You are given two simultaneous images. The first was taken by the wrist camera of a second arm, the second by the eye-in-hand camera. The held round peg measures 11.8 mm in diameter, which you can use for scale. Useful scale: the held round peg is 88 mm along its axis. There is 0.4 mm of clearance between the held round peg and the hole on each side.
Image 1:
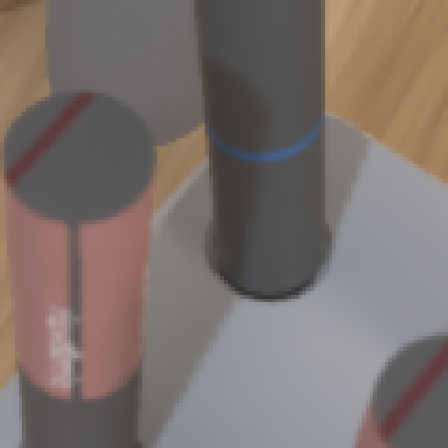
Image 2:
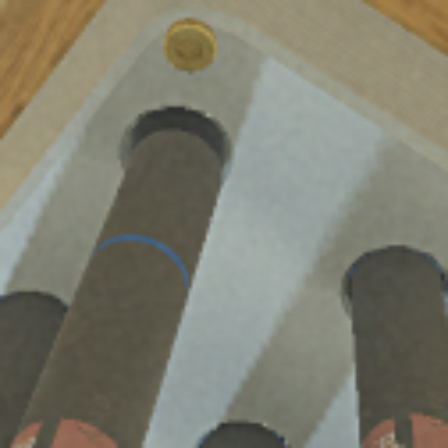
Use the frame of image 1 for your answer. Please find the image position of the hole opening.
[268, 246]
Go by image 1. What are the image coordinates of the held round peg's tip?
[270, 248]
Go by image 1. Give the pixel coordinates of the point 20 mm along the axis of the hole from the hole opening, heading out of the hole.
[287, 147]
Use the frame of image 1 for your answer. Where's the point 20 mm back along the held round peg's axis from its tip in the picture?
[265, 139]
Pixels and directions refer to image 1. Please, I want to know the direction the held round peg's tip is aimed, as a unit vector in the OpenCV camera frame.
[0.16, 0.40, 0.90]
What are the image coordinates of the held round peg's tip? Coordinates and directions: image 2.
[176, 172]
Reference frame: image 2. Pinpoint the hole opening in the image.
[176, 154]
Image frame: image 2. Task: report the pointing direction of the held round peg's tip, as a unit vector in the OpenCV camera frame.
[0.21, -0.28, 0.94]
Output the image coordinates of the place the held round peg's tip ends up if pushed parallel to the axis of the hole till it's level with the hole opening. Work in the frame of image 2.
[177, 164]
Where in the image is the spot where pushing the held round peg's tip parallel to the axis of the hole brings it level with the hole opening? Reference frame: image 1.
[269, 257]
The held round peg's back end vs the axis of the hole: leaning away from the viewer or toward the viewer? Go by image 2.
toward
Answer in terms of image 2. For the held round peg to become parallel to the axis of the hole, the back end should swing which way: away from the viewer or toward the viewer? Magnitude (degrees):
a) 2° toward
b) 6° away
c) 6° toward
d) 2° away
d
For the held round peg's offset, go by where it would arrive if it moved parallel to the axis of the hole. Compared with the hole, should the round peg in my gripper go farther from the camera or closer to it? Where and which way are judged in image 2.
It should go closer to the camera.
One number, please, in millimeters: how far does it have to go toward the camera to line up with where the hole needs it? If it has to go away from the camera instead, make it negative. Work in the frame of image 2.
+1 mm
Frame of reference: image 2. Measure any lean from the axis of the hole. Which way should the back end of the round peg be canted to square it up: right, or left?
It should be canted right.
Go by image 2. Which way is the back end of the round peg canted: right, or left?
It's canted left.
